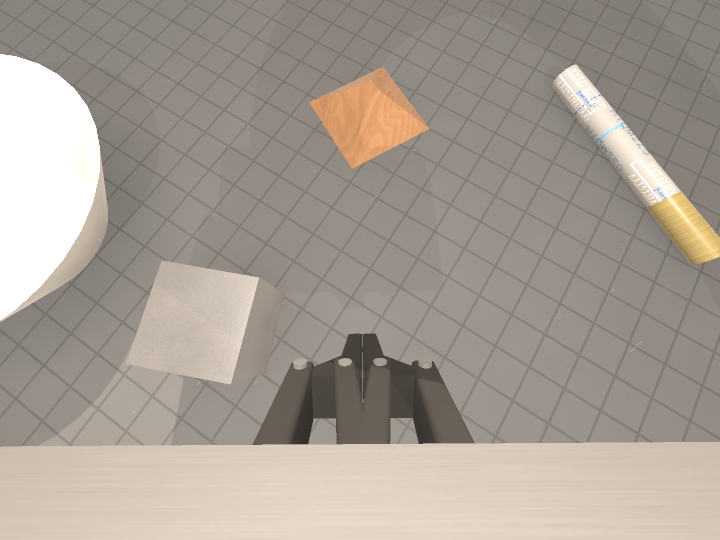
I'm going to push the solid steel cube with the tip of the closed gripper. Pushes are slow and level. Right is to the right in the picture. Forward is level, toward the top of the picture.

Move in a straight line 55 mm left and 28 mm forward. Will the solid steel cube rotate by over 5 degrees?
Yes.

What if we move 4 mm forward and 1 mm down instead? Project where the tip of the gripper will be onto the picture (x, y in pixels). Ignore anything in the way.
[362, 342]
